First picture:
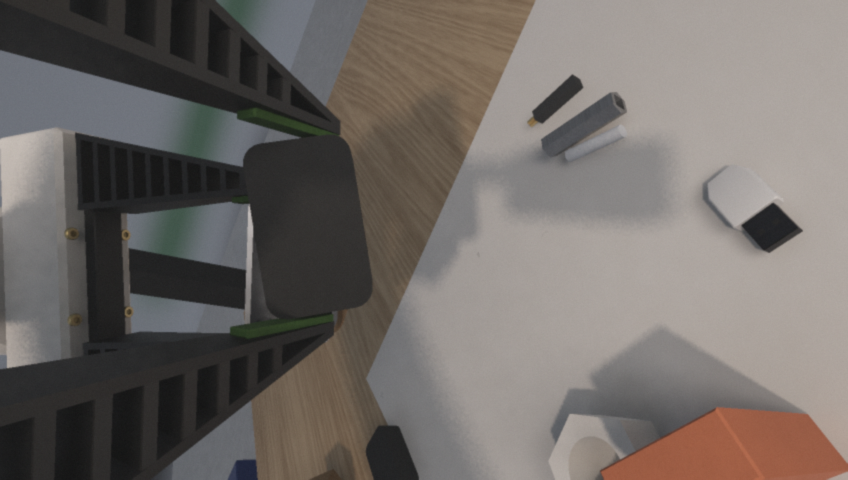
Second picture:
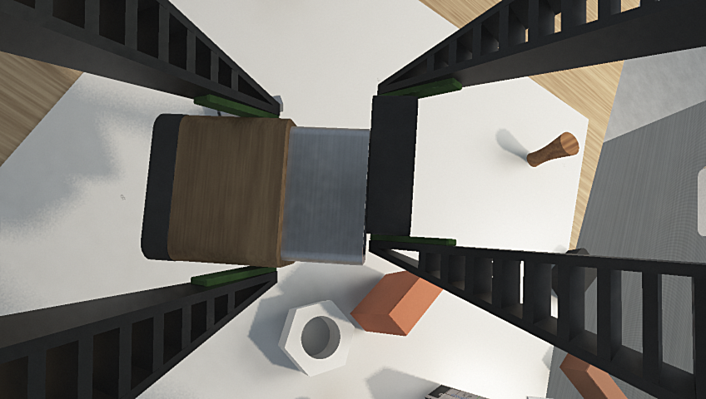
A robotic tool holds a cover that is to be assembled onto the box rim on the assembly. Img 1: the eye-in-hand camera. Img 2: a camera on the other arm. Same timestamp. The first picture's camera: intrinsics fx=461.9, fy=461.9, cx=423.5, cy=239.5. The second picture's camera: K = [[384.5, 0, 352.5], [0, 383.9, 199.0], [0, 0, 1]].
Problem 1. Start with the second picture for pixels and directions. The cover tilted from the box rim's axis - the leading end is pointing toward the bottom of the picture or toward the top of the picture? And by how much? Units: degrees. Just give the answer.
0°
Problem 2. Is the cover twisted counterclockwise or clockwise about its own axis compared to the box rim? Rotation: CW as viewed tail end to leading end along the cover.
Counterclockwise
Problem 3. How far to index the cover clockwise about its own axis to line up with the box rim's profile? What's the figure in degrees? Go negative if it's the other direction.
11
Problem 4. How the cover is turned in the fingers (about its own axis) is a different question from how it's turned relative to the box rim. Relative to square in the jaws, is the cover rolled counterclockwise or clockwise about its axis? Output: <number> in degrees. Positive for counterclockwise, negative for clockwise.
11
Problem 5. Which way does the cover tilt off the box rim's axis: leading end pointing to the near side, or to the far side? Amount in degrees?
0°
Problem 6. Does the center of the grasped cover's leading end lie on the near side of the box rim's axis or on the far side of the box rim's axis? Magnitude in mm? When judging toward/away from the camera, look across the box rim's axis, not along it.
Far side, 8.3 mm
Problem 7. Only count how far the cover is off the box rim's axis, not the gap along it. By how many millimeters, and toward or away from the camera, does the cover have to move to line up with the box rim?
8.3 mm toward the camera.
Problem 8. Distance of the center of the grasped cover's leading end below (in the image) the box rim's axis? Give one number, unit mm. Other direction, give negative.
-11.4
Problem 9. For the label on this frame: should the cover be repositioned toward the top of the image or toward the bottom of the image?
Bottom
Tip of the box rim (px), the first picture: (290, 270)
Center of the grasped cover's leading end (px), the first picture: (315, 227)
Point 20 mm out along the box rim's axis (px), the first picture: (276, 276)
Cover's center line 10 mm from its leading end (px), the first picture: (310, 226)
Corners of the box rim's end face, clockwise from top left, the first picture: (248, 195), (335, 198), (331, 344), (243, 344)
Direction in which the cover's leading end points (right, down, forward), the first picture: [-0.11, 0.00, 0.99]
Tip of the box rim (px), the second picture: (367, 199)
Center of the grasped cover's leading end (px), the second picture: (370, 165)
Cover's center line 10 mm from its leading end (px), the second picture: (399, 166)
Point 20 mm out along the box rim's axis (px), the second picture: (429, 202)
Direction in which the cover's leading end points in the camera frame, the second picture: [-0.99, -0.05, 0.09]
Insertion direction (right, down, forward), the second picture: [-1.00, -0.05, 0.08]
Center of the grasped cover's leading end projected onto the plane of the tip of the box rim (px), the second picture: (370, 165)
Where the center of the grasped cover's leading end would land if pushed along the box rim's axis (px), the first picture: (315, 227)
